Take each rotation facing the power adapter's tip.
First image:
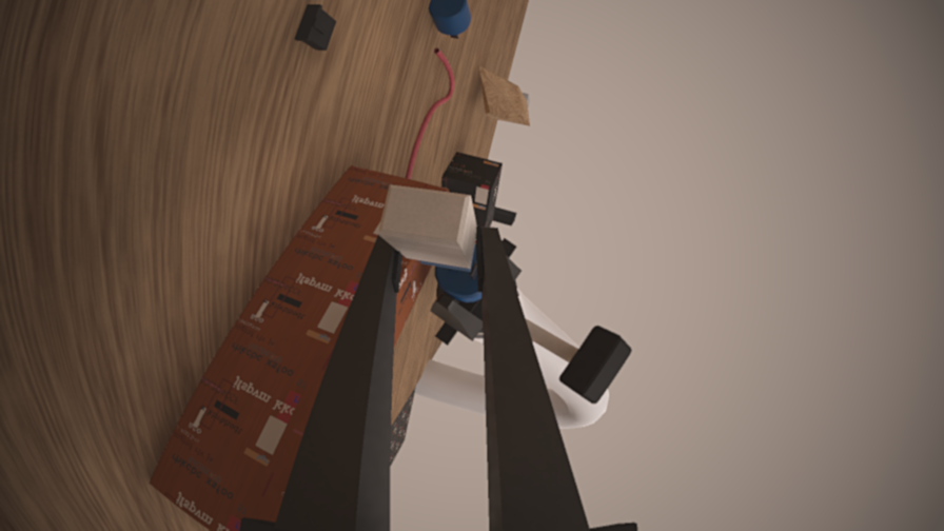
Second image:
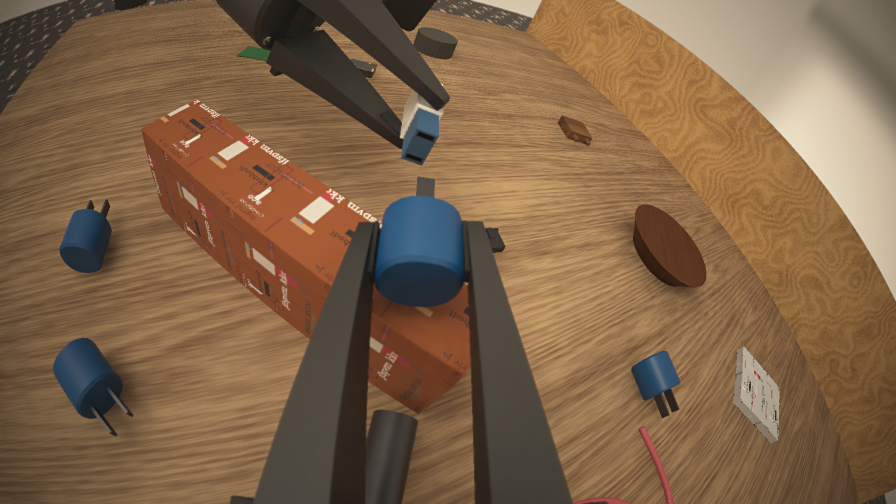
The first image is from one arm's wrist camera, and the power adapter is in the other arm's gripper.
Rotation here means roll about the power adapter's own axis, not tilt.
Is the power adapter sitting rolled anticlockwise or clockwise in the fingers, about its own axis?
Anticlockwise
